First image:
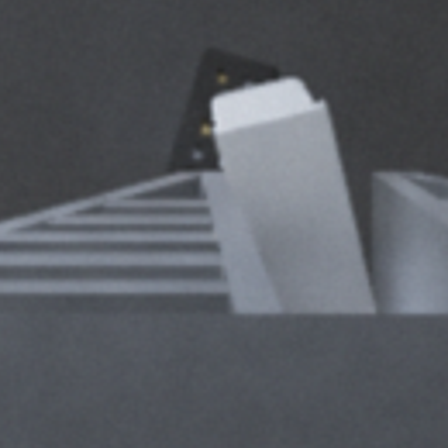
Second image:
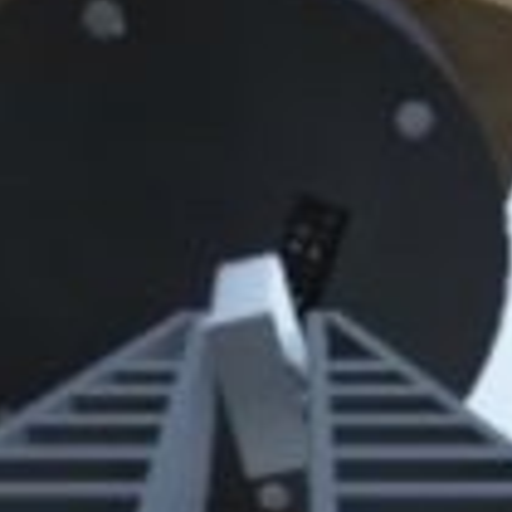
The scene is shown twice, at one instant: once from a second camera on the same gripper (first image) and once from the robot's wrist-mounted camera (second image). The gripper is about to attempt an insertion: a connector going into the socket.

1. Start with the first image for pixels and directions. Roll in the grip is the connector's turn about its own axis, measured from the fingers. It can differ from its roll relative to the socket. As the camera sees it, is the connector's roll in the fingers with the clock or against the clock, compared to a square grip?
against the clock
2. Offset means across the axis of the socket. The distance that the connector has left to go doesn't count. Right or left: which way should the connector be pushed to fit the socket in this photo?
It should be pushed to the left.
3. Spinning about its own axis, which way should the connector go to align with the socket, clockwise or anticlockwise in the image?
It should go clockwise.
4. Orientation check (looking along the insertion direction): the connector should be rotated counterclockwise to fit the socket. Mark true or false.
False
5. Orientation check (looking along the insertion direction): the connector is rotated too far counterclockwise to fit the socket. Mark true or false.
True
